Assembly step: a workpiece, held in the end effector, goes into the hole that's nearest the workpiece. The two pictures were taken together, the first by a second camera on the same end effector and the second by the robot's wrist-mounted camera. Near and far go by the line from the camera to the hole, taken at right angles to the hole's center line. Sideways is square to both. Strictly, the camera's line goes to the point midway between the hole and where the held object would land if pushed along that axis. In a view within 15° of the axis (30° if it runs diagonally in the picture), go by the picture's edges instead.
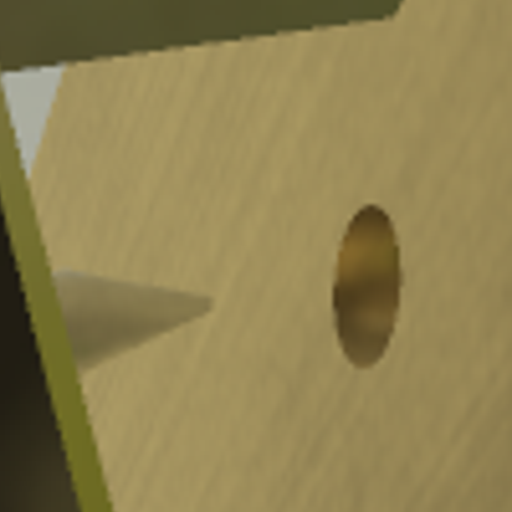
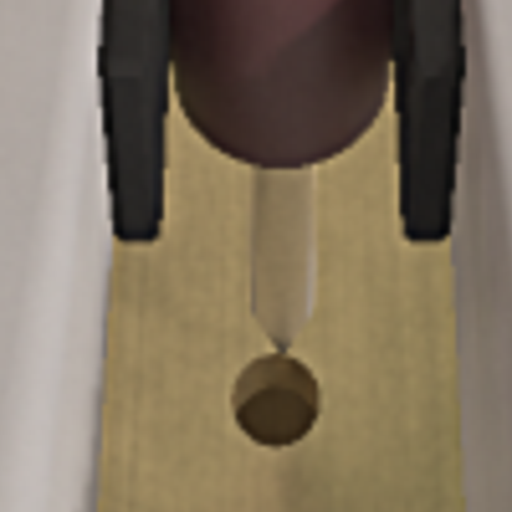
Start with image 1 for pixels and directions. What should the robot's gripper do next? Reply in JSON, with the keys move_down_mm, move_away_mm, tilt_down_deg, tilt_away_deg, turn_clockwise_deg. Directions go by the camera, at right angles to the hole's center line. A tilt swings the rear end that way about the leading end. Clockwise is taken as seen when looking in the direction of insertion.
{"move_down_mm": 0.3, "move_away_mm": -0.3, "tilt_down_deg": 0, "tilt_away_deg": 0, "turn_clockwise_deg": 0}
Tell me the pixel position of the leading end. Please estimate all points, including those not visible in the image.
(209, 304)
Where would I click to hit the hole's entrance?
(366, 288)
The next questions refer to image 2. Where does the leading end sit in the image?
(281, 349)
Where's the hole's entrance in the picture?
(275, 399)
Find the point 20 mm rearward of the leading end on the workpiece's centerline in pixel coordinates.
(281, 170)
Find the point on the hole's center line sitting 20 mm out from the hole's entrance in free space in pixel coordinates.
(275, 230)
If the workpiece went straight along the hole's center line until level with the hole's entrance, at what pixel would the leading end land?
(281, 398)
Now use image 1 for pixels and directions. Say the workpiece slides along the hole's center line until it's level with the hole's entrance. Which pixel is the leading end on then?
(363, 281)
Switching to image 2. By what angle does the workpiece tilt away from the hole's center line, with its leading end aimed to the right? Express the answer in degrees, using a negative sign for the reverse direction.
0
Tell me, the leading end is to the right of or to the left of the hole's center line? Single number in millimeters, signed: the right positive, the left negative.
0.4
